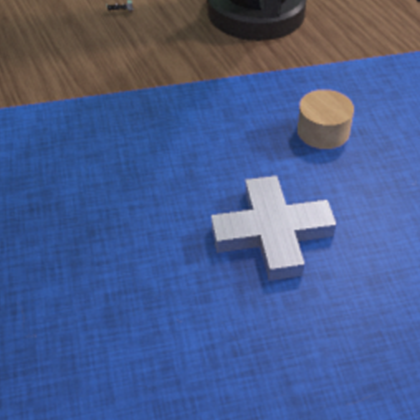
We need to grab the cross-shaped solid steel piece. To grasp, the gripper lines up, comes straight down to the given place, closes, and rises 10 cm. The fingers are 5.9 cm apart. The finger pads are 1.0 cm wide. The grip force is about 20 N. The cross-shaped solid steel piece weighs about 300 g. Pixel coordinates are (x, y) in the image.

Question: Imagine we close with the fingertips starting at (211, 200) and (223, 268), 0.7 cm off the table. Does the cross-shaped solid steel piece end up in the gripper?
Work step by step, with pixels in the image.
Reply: Way in: clear.
The fingers overlap it by 0.5 cm from their tips.
Width at the pads: 2.1 cm
Once gripped, the pads press on it head-on.
Weight: about 300 g
Center of mass: (273, 225), 3.8 cm horizontally from the middle of where it's gripped
The pads can hold that.
Answer: Yes
